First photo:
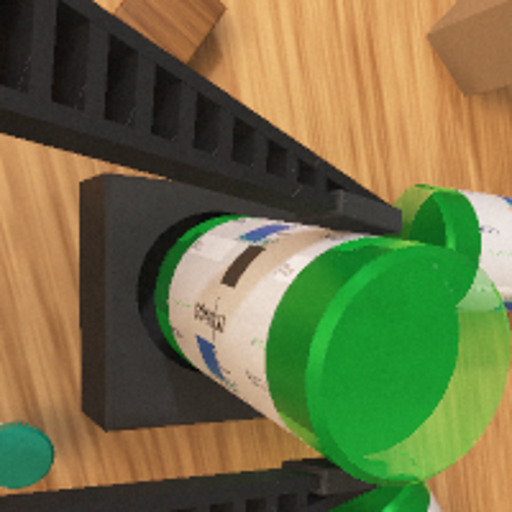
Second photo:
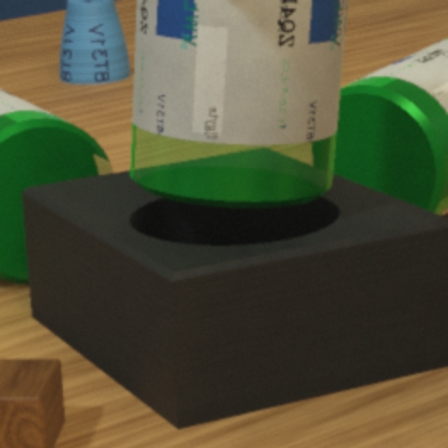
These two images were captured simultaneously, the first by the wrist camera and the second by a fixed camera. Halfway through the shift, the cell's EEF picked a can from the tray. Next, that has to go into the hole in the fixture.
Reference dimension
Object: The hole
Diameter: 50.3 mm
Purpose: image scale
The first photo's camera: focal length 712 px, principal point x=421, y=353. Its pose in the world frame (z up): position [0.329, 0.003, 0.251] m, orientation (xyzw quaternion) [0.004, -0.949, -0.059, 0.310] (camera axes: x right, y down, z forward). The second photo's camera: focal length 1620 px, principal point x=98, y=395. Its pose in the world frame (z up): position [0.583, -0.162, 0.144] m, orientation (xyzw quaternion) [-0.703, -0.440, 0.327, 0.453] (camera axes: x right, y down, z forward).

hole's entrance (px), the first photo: x=221, y=294
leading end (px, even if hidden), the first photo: x=234, y=295
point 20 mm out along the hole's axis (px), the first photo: x=247, y=297
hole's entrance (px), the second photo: x=233, y=214
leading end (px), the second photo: x=230, y=185
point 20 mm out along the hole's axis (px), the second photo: x=231, y=132
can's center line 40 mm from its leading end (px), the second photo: x=240, y=15
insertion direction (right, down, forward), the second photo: [0.06, 0.92, 0.38]
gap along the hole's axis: 6.8 mm
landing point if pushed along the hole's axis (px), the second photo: x=231, y=213
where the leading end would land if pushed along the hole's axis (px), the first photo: x=226, y=294

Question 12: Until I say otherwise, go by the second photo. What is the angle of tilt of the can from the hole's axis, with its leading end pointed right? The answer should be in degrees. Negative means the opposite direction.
-5

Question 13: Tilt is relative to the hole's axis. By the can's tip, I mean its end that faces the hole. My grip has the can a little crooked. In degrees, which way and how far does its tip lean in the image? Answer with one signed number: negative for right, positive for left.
5°

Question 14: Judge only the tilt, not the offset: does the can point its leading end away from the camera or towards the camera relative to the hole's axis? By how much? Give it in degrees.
towards, 2°

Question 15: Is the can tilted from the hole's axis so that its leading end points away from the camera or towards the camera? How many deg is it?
towards, 2°

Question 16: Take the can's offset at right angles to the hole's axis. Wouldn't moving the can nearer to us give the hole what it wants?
Yes

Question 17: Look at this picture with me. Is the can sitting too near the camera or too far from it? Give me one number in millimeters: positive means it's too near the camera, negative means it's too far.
-1.4 mm
